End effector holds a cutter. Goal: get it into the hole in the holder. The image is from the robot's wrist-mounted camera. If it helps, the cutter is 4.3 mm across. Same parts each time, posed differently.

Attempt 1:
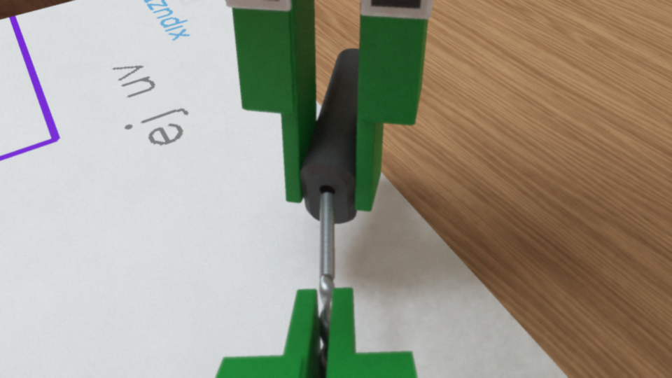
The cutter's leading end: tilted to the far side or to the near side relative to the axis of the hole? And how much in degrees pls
3 degrees to the far side

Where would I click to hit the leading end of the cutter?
[327, 196]

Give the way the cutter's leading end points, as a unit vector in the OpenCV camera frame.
[-0.01, -0.75, 0.66]

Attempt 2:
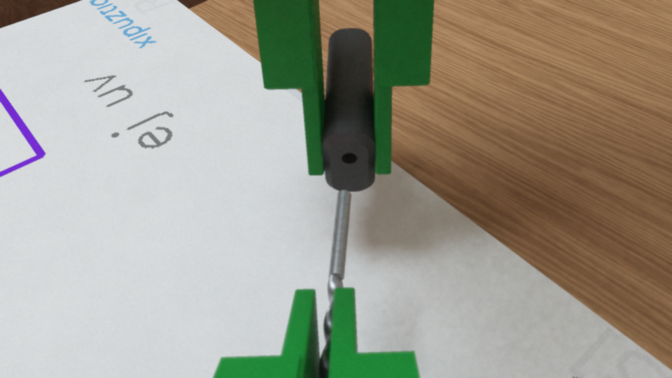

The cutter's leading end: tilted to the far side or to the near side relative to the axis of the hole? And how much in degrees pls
1 degree to the near side

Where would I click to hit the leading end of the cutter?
[344, 193]

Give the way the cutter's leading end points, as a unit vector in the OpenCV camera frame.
[0.09, -0.77, 0.63]

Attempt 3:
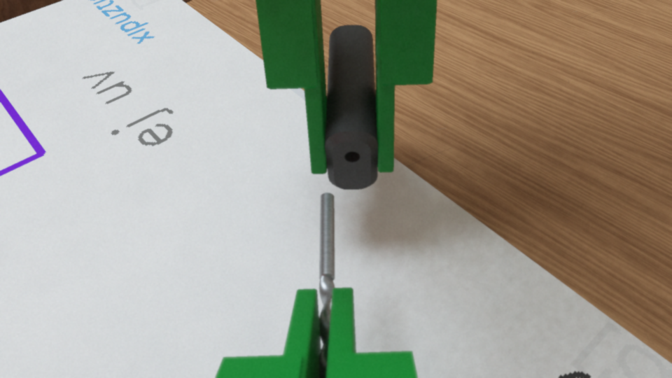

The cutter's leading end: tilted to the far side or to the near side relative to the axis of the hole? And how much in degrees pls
2 degrees to the far side

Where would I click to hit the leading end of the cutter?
[327, 196]

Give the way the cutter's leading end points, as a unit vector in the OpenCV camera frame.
[-0.01, -0.75, 0.66]
